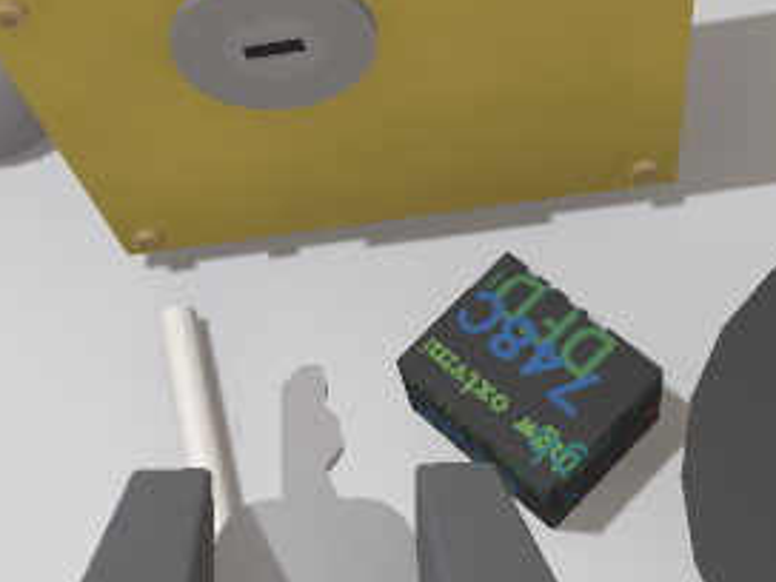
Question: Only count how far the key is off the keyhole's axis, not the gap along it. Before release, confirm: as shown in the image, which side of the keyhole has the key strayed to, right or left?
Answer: Right

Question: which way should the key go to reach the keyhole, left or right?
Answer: left

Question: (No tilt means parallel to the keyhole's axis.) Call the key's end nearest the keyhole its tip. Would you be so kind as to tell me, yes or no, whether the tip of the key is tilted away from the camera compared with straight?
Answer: Yes

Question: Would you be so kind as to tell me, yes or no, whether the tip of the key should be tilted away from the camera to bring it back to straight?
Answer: No

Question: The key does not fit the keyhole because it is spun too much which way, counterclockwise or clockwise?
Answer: clockwise

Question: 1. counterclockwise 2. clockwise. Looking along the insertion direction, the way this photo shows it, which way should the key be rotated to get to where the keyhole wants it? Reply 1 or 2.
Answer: 1

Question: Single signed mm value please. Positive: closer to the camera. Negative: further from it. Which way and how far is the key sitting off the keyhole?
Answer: -14.2
